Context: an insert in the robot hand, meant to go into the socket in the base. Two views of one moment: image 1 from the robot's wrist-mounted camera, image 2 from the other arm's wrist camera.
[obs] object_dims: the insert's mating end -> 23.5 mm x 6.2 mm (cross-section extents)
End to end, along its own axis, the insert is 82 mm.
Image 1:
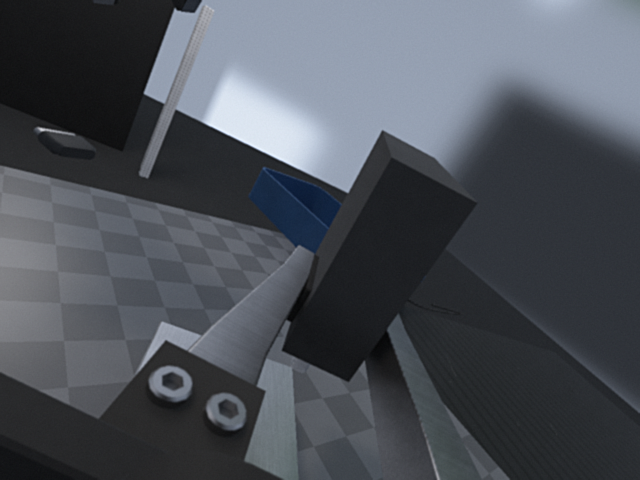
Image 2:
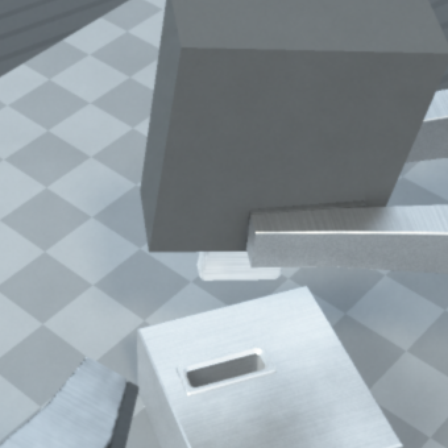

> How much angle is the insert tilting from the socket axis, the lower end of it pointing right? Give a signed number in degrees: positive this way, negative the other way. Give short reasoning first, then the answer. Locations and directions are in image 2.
Lower end at (238, 271)
50 mm back along its center line: (276, 135)
If it were straight, that would be at (254, 127)
The difference has a component of 22.9 px right
At about 4.18 px/mm, that's 22.9 / 4.18 = 5.5 mm
Its tail end leans asin(5.5 / 50) = 6° that way, so its lower end points left
Final answer: -6
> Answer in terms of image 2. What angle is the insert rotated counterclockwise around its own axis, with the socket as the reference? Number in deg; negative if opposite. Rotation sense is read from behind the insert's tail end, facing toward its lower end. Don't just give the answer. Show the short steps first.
Across its lower end, its midline runs from (199, 272) to (276, 271)
Matched to the socket, that would run from (201, 278) to (274, 265)
So it's rolled about 12° clockwise
Final answer: -12
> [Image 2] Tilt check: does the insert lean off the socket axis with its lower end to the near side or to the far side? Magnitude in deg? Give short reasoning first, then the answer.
Lower end at (238, 271)
50 mm back along its center line: (276, 135)
If it were straight, that would be at (254, 127)
The difference has a component of 4.1 px to the near side
At about 2.64 px/mm, that's 4.1 / 2.64 = 1.6 mm
Its tail end leans asin(1.6 / 50) = 2° that way, so its lower end points to the far side
Final answer: 2° to the far side
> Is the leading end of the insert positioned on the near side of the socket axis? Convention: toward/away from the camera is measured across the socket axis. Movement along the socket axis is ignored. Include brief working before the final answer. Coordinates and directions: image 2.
Image 2: lower end at (238, 271), socket at (226, 368)
Image 1: lower end at (302, 350), socket at (245, 381)
Let g be the gap along the axis, d the offset away from image 2's camera, and s the offset to the right in image 2
s ≈ 0.5 mm
In image 2 it looks 27.4 mm out along the axis: 0.62 g + 0.79 d = 27.4
In image 1 it looks 20.0 mm out along the axis: 0.75 g - 0.08 d - 0.65 s = 20.0
Solving: g = 28.4 mm, d = 12.4 mm
Final answer: no
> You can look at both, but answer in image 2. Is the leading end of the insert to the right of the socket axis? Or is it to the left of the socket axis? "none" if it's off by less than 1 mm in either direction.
none
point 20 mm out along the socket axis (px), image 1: (266, 346)
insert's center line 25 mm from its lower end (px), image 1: (331, 302)
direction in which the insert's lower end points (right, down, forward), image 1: [-0.44, 0.80, 0.41]
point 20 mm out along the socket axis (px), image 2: (230, 324)
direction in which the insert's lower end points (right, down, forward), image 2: [-0.11, 0.57, 0.81]
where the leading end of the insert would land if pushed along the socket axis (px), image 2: (231, 336)
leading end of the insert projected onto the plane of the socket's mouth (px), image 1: (268, 400)
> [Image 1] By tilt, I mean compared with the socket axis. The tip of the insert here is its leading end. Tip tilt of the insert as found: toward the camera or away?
As found, the tip is tilted 6° away from the camera.
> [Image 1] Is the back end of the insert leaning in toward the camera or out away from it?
toward
